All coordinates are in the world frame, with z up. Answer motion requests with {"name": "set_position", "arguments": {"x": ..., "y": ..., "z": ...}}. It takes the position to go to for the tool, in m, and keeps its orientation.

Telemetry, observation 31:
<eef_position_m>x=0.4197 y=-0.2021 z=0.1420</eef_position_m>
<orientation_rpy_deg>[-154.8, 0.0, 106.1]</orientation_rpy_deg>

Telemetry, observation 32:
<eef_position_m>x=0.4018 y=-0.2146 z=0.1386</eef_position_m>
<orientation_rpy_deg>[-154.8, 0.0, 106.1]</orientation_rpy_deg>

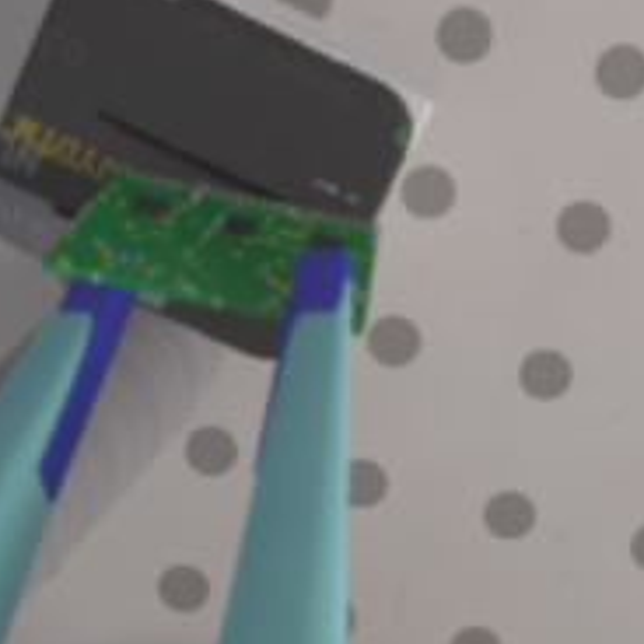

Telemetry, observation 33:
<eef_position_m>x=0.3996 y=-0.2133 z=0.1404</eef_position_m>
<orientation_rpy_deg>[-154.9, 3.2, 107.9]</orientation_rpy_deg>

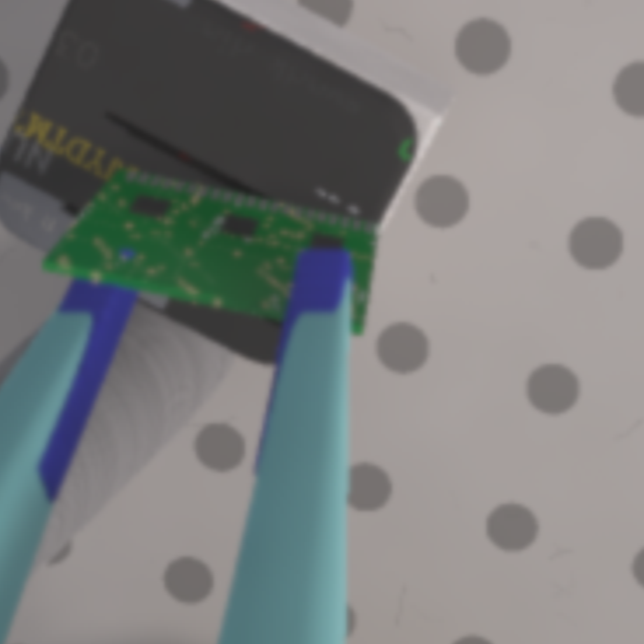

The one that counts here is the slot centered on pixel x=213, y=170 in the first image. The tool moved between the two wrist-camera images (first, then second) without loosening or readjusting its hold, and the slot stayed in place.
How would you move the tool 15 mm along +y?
{"name": "set_position", "arguments": {"x": 0.3996, "y": -0.1983, "z": 0.1404}}
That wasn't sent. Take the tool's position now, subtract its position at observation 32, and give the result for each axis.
x=-0.0022 y=0.0013 z=0.0018
